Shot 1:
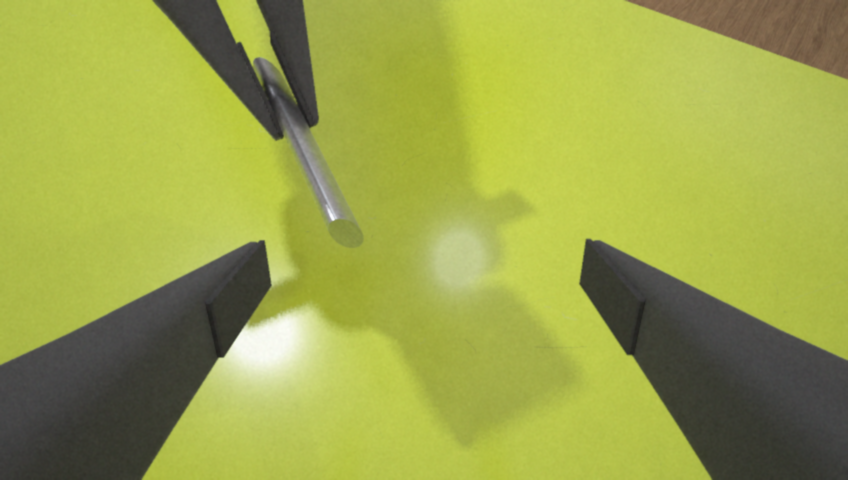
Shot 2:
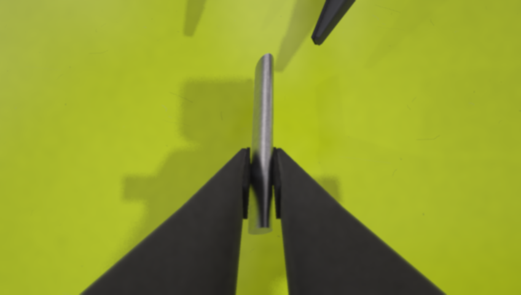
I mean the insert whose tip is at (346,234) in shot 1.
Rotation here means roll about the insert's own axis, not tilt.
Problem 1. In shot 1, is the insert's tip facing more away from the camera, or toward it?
toward

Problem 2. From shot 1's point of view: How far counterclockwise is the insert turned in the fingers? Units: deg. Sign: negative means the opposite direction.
15.4

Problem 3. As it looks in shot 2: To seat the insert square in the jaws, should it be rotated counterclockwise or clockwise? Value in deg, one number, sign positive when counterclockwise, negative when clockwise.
15.4

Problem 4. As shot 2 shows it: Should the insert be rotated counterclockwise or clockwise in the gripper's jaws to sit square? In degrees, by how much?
counterclockwise, 15.4°

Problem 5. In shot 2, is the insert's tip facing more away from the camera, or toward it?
away

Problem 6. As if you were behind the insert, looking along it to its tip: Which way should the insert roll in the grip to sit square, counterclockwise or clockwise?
counterclockwise
